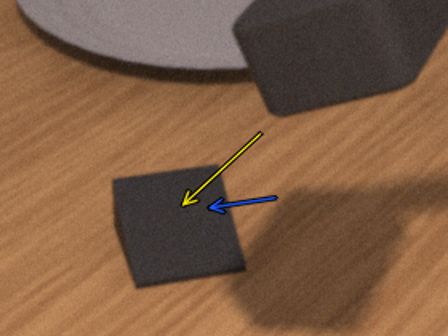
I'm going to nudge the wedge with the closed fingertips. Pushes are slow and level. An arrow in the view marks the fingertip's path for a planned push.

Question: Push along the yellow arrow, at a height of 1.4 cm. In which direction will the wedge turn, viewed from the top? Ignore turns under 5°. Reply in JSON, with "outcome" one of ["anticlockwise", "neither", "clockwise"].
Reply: {"outcome": "clockwise"}
